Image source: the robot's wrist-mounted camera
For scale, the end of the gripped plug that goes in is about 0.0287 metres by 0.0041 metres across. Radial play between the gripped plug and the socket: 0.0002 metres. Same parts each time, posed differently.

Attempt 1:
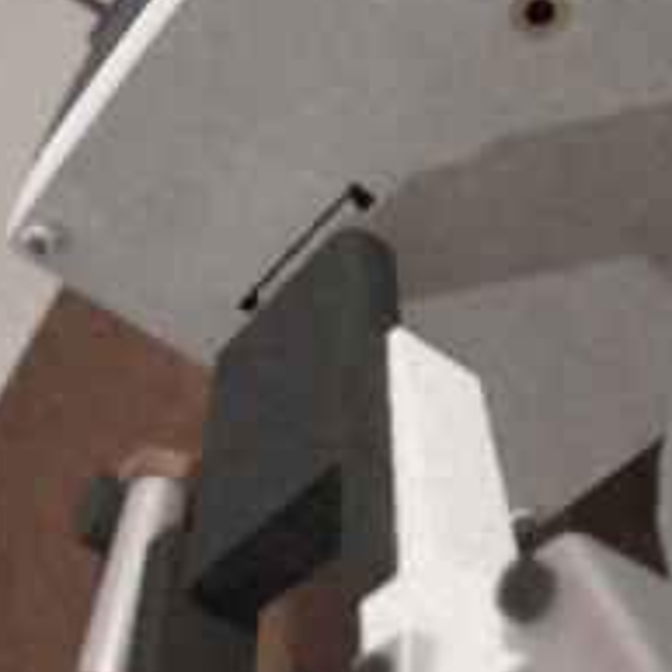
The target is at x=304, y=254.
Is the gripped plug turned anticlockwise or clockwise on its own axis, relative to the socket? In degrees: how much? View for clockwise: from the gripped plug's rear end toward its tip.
0°
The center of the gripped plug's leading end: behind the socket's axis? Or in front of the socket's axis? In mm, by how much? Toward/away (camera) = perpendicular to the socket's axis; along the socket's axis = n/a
0 mm
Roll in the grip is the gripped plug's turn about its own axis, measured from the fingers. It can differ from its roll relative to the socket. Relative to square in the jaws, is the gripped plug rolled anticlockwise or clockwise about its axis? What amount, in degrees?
0°
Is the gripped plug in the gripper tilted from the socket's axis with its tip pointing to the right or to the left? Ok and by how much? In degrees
0°
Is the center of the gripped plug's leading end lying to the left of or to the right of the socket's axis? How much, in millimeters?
0 mm

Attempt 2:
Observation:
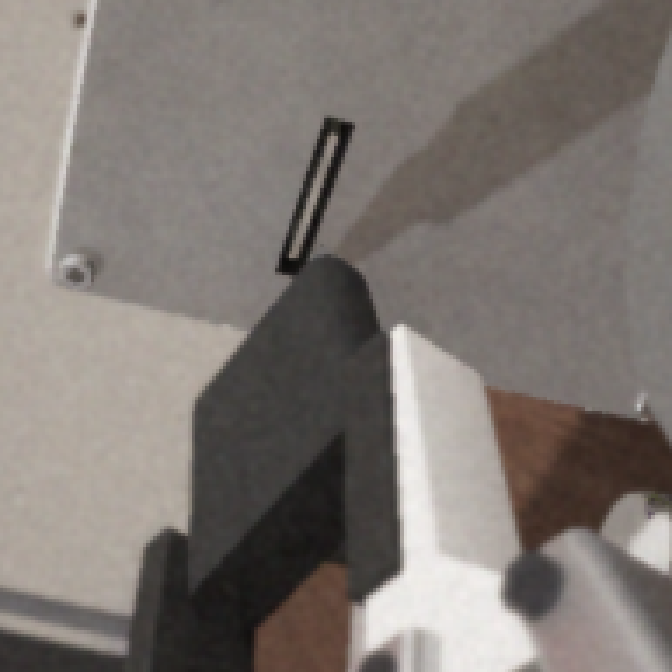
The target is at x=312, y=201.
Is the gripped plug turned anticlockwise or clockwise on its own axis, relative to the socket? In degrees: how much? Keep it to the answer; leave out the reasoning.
clockwise, 22°
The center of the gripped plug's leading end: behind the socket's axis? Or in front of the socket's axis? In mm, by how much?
behind, 14 mm
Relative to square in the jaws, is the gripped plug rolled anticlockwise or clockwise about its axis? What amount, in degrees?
0°
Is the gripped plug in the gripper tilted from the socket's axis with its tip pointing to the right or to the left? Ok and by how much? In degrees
left, 5°
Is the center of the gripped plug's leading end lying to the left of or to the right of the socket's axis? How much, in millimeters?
left, 4 mm

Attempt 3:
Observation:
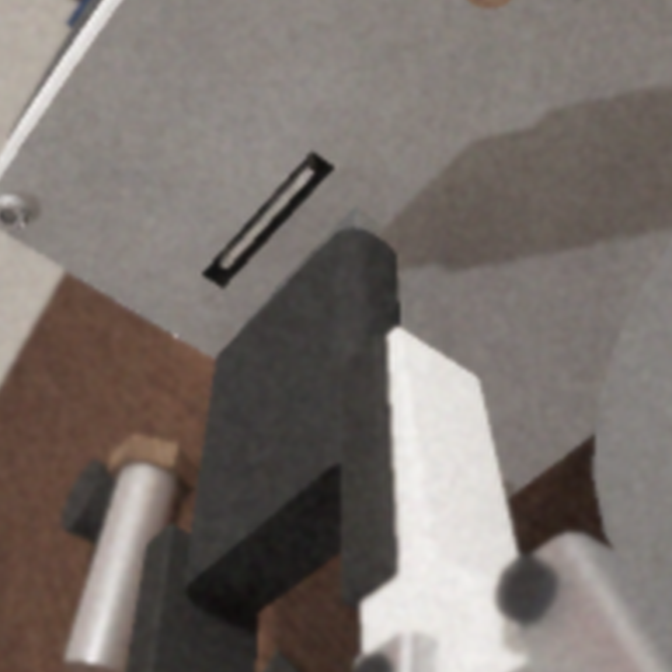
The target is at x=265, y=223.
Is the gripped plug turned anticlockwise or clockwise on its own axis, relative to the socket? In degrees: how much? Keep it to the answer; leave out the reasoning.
0°
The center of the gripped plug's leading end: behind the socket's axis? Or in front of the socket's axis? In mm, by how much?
behind, 2 mm
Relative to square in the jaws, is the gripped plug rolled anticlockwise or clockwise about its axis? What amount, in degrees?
0°
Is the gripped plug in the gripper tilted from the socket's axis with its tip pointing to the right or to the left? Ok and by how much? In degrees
0°
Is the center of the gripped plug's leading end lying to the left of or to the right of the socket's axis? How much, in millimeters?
right, 6 mm

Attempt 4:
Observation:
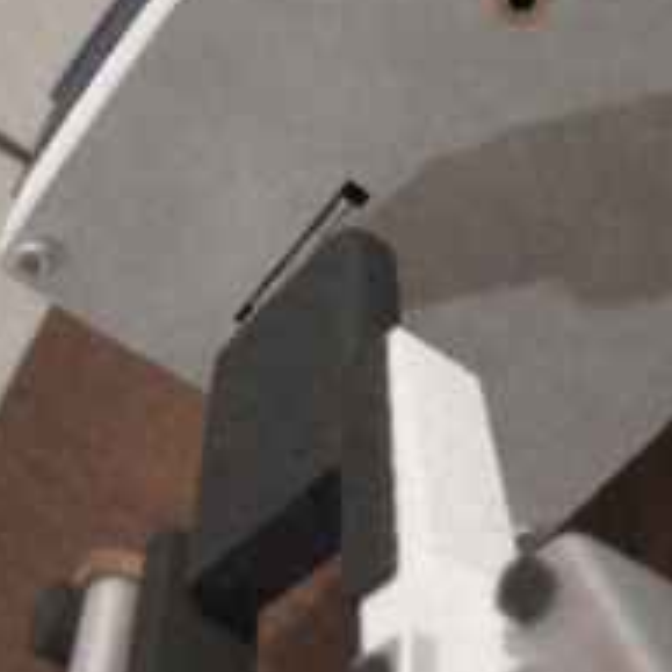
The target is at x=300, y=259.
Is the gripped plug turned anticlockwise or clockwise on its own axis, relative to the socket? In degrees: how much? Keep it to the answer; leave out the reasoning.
0°
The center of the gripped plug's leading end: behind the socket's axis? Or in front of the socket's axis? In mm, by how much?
0 mm
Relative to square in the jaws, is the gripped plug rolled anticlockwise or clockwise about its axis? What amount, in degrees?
0°
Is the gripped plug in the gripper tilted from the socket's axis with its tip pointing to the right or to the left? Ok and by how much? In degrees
right, 7°
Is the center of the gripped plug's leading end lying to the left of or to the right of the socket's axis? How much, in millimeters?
0 mm

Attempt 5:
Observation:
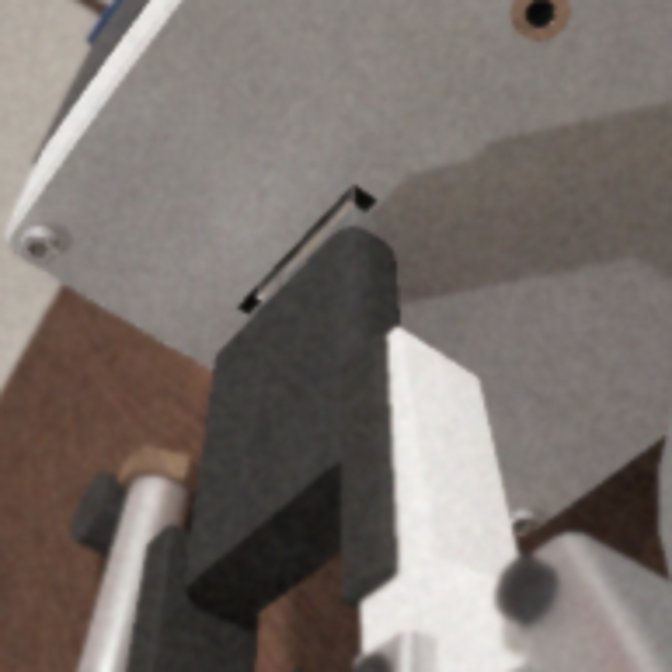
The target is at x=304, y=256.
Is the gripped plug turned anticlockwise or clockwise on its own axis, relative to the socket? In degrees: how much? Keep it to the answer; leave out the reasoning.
0°
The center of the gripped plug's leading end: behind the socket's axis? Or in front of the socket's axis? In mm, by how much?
0 mm
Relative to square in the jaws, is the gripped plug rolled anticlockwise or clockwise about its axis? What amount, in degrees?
0°
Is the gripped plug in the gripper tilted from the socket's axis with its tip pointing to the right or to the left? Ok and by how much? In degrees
0°
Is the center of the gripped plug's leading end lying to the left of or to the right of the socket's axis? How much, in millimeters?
0 mm

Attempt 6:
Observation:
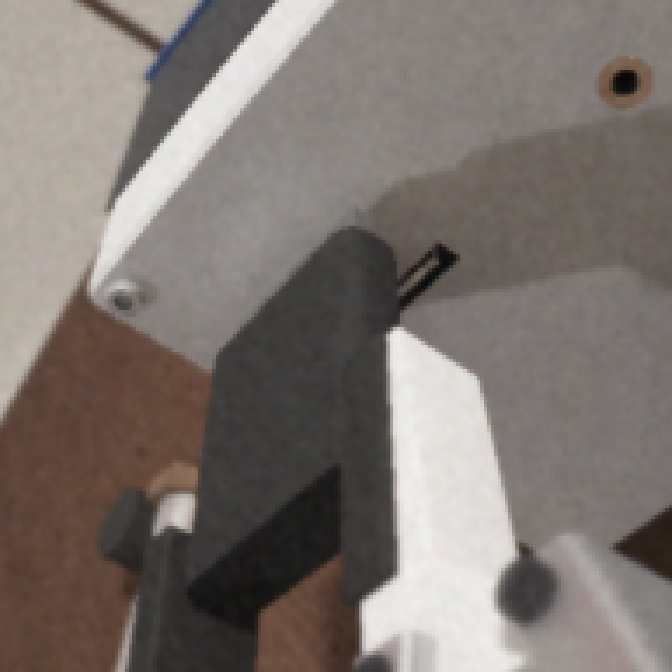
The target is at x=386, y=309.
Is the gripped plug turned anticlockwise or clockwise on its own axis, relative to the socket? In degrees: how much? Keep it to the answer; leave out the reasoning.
0°
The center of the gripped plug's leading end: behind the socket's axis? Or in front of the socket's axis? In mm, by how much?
in front, 9 mm
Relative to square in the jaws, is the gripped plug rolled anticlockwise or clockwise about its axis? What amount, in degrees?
0°
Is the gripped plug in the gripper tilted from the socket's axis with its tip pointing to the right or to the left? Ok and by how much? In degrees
0°
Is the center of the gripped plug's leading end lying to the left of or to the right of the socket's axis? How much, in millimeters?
left, 12 mm

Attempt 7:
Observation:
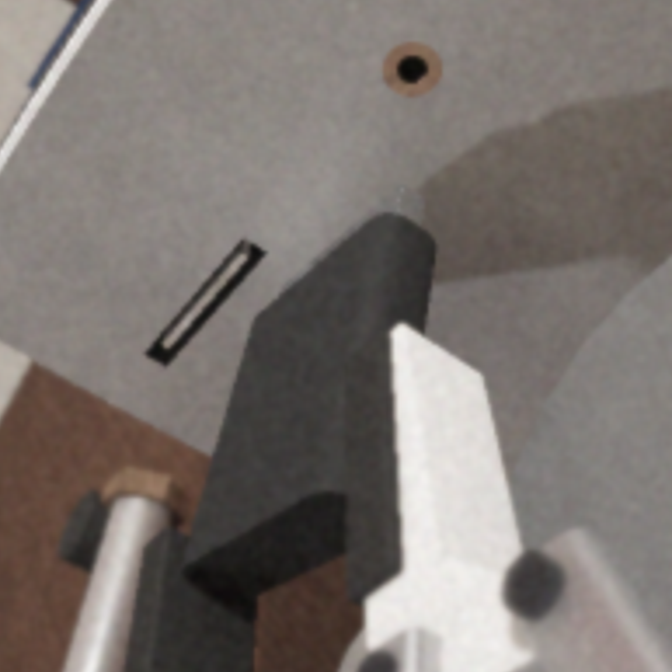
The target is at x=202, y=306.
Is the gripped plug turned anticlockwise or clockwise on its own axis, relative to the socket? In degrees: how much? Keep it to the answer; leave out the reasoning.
0°
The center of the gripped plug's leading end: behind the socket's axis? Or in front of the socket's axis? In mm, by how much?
in front, 18 mm
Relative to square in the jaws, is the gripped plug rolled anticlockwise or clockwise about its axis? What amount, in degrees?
anticlockwise, 1°
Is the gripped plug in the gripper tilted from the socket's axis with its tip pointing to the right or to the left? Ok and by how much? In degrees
right, 8°
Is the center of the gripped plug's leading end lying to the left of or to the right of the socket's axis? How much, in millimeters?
right, 21 mm

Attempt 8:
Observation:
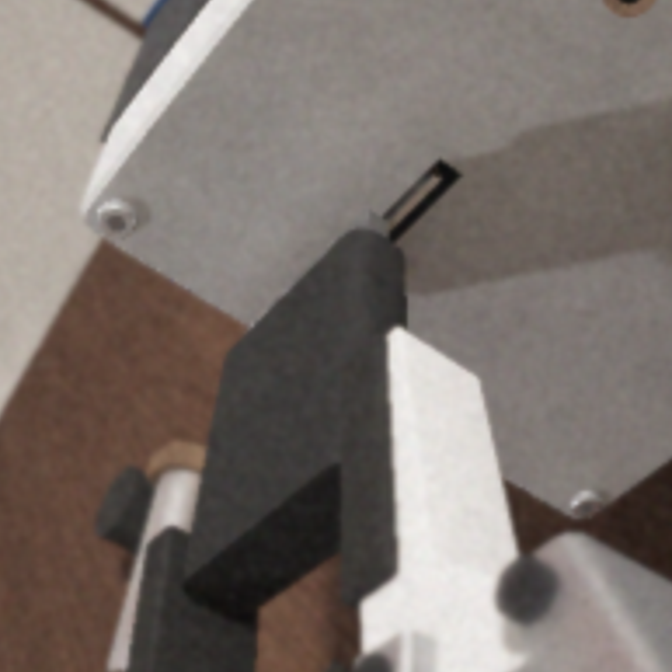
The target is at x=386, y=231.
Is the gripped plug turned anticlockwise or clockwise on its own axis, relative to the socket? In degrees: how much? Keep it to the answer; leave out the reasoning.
0°
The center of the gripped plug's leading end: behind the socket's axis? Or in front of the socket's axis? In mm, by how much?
behind, 3 mm
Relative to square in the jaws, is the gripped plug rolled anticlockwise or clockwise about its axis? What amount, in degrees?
0°
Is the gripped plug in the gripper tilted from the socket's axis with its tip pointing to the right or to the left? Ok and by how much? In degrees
right, 2°
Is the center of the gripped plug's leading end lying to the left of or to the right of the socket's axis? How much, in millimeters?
left, 11 mm
